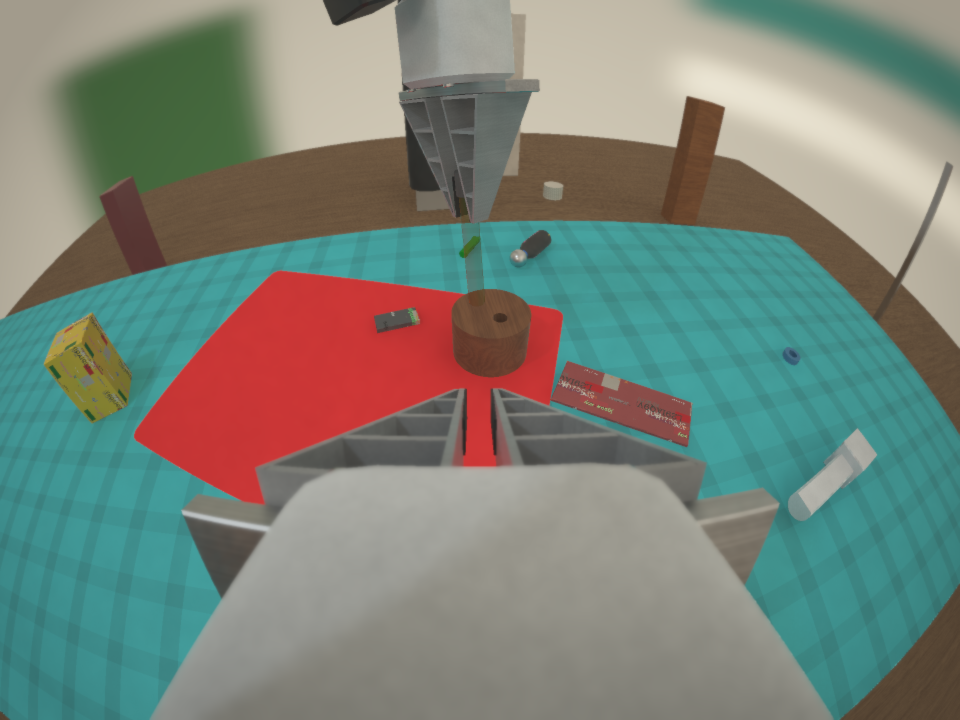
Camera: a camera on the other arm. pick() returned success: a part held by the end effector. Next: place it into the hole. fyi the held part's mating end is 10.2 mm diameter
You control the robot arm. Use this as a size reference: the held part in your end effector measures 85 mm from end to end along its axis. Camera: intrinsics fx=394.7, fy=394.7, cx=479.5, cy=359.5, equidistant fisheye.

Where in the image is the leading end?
(477, 302)
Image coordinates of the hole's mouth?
(500, 317)
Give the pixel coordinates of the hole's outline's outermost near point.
(500, 322)
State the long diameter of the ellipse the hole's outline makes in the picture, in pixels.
15
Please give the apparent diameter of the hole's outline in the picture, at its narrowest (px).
9
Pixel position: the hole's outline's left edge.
(492, 317)
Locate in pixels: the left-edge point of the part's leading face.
(470, 303)
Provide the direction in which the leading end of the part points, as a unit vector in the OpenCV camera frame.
[0.07, 0.77, 0.63]
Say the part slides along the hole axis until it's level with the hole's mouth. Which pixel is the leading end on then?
(476, 336)
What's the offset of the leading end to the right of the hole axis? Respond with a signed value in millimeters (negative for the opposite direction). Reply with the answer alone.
-15.8
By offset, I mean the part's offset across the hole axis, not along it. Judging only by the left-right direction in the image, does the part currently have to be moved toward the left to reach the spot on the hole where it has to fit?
No
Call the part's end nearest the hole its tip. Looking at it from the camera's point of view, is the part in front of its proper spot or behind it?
front
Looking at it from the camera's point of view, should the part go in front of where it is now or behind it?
behind
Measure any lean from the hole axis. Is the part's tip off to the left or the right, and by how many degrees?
The right, 5°
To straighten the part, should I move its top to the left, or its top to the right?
Top to the right
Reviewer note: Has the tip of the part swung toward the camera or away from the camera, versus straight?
The tip has swung 6° toward the camera.
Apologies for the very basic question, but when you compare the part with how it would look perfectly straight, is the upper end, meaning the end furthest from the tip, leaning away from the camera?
Yes
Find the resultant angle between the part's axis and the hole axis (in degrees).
8
